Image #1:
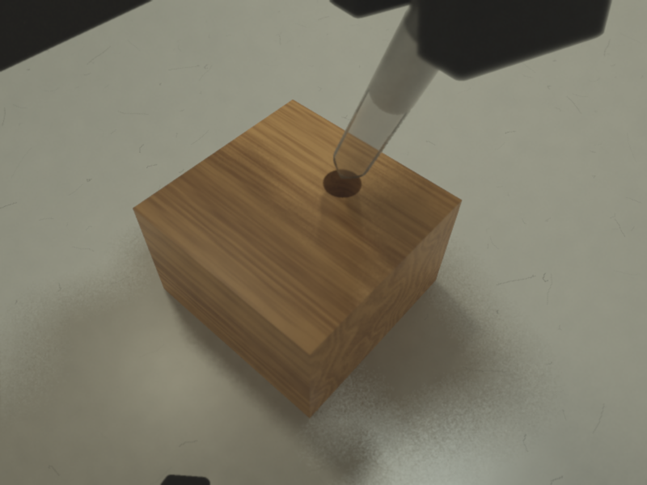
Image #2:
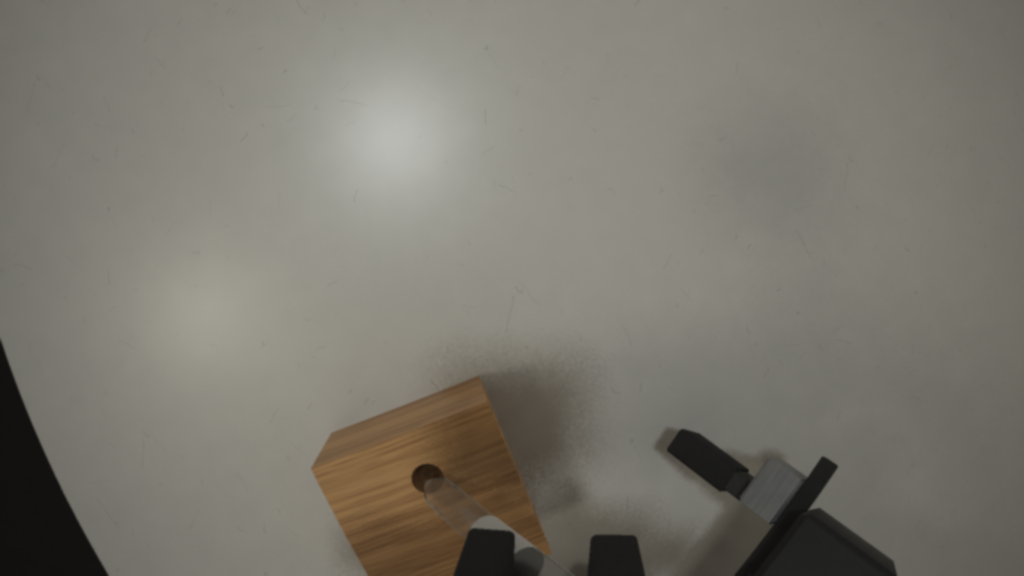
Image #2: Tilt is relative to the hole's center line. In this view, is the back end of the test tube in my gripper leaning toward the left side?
No
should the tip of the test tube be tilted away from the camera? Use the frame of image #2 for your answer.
no
